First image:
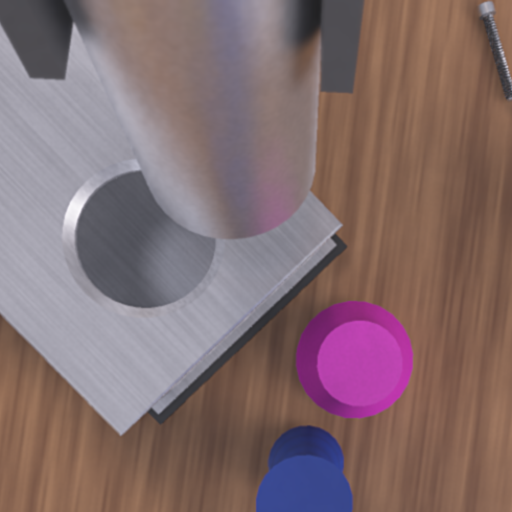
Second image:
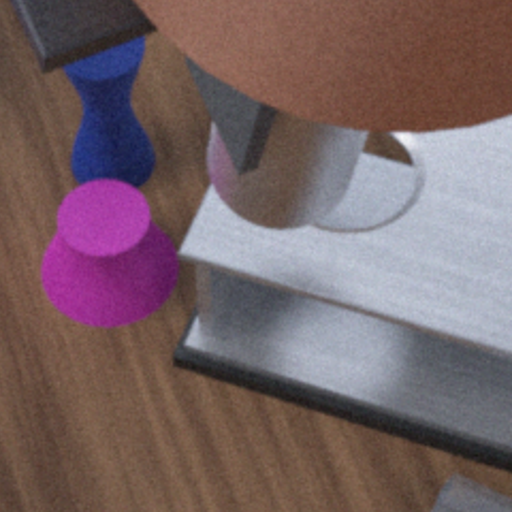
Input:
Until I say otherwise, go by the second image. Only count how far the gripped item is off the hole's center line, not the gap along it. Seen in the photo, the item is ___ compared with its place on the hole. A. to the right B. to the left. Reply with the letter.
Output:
B
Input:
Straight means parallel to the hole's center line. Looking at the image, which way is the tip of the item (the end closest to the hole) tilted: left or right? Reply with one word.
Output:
left
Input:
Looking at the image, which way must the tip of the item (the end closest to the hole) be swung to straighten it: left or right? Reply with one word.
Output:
right
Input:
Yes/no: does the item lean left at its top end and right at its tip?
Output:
no
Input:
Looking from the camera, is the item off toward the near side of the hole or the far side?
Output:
Near side
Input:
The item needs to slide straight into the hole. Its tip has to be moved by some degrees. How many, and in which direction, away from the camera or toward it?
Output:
13.8 degrees, toward the camera.
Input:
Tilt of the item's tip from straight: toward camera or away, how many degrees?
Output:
Away, 13.8°
